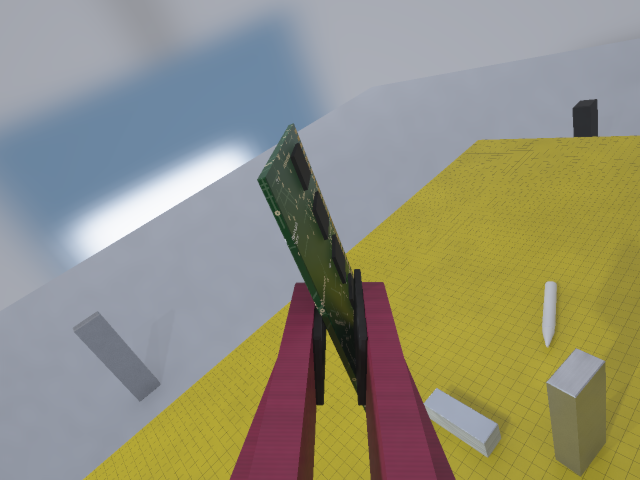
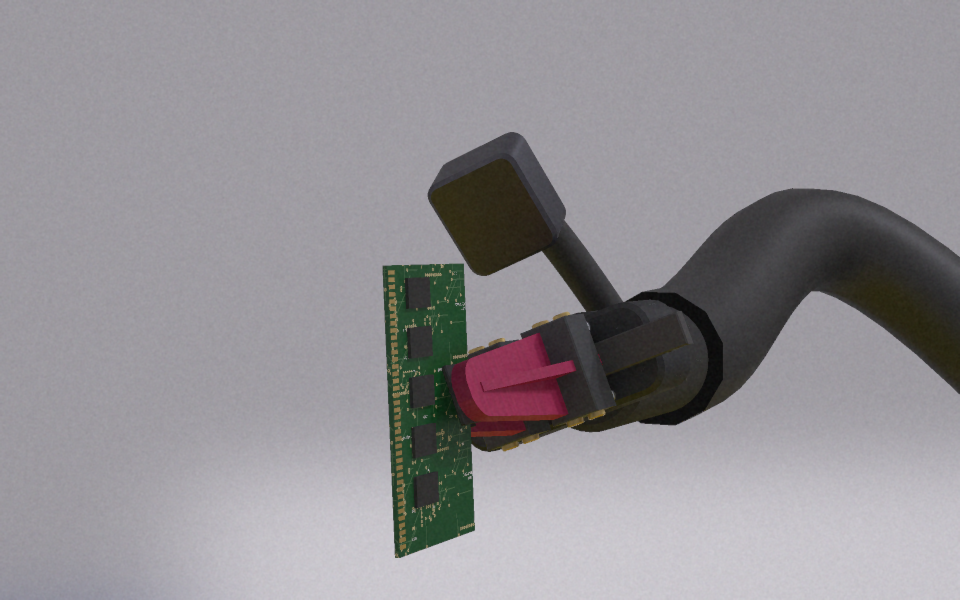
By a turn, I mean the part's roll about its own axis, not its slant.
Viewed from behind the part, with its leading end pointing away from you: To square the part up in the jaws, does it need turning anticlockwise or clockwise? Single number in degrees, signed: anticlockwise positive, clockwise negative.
-19
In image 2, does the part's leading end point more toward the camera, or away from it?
Toward
